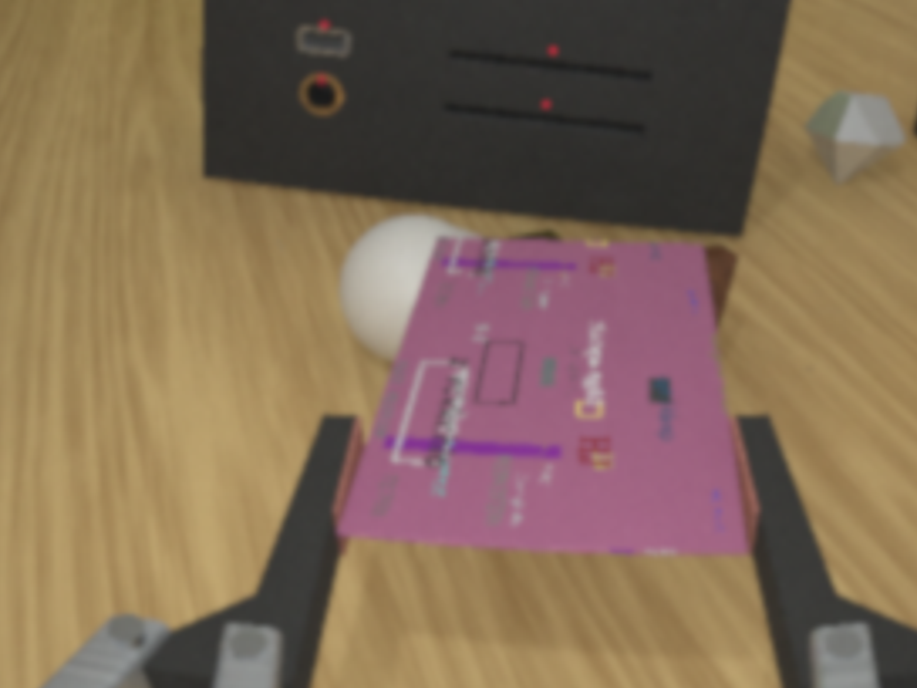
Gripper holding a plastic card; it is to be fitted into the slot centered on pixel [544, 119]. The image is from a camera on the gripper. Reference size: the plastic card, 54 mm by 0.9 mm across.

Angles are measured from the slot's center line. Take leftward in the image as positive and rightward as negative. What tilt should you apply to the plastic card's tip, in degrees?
4°

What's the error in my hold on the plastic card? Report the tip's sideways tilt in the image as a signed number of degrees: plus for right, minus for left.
4°

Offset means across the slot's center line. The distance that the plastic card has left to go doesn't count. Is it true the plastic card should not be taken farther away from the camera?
No

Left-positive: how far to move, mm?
5.4 mm

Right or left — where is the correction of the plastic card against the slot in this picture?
Left

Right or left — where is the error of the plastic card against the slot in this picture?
Right

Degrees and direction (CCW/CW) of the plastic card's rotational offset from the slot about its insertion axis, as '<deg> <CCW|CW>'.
7 CCW
